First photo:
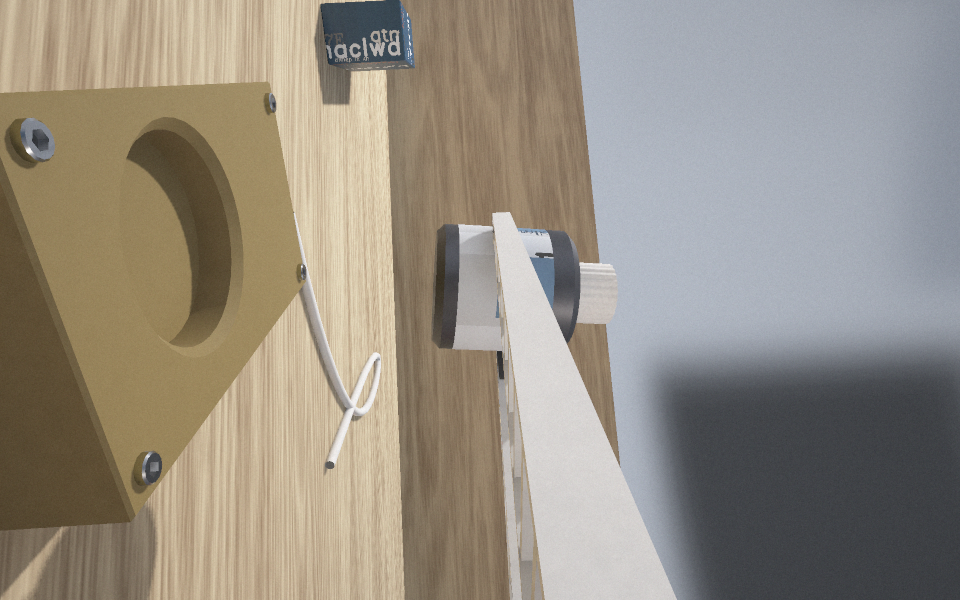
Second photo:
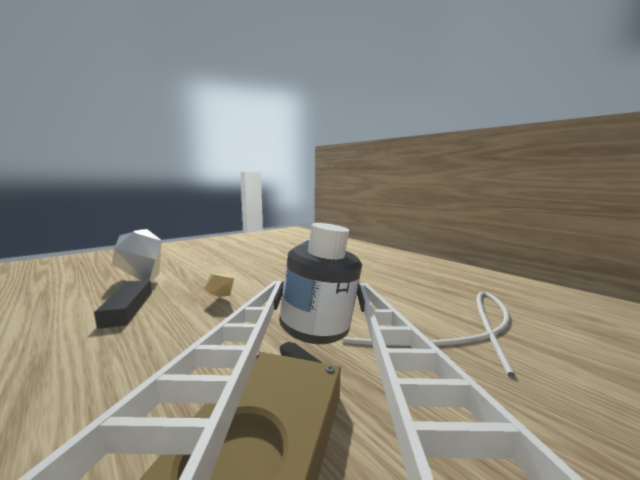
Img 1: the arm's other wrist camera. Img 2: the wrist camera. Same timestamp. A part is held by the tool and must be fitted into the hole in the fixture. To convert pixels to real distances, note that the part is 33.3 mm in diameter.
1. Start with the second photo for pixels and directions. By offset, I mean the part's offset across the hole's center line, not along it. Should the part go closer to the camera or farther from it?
Closer
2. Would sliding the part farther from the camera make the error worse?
Yes
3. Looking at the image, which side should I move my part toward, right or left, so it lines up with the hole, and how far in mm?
Left, 36.4 mm
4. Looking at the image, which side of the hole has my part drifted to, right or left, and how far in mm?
Right, 36.4 mm
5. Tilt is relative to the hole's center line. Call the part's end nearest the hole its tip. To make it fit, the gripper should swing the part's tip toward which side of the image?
Right
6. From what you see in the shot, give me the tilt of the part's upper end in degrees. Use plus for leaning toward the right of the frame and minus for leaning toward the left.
8°
